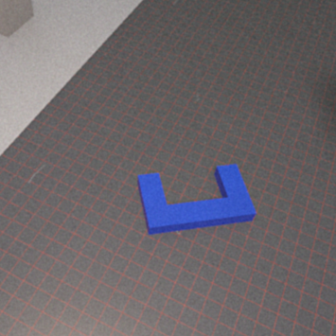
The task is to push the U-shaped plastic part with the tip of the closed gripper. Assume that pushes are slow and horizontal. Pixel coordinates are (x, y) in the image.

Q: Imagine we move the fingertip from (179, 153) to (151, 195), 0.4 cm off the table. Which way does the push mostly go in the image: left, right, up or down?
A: down

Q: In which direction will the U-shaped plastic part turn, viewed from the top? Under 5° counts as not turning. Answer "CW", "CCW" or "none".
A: CCW
